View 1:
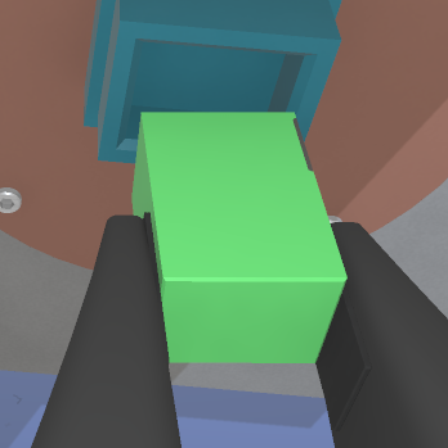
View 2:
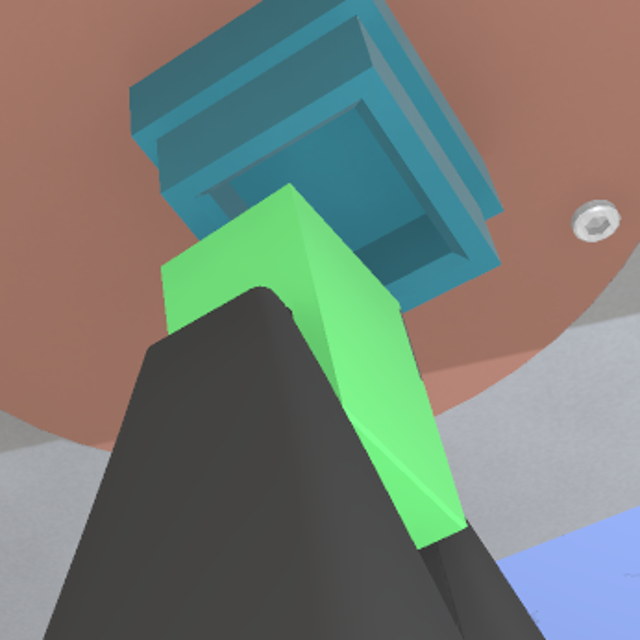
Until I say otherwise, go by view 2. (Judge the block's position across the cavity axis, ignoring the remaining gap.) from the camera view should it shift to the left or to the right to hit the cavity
to the right

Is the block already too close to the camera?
No

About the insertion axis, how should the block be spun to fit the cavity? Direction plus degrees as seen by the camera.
CW 4°

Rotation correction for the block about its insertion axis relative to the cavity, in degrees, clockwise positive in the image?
+4

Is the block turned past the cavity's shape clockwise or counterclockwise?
counterclockwise

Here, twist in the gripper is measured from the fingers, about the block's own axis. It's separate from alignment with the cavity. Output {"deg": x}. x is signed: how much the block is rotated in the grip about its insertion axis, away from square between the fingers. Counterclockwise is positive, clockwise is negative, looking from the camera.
{"deg": 2}

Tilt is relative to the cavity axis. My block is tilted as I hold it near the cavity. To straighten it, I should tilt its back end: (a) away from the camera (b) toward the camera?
b

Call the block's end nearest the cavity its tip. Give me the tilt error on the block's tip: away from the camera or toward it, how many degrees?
Toward the camera, 3°
